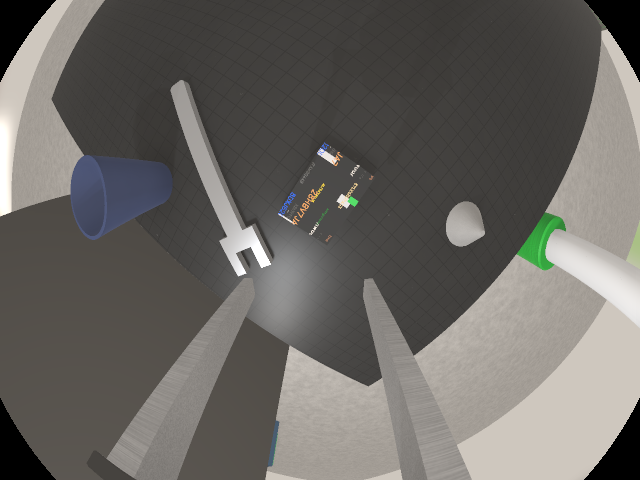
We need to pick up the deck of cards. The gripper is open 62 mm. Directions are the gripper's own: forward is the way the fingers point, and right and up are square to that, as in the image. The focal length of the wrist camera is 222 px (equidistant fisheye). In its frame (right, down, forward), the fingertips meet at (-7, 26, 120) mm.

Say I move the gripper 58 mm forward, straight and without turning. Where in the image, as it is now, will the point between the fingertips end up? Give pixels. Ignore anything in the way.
(313, 250)

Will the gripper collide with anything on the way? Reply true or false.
false
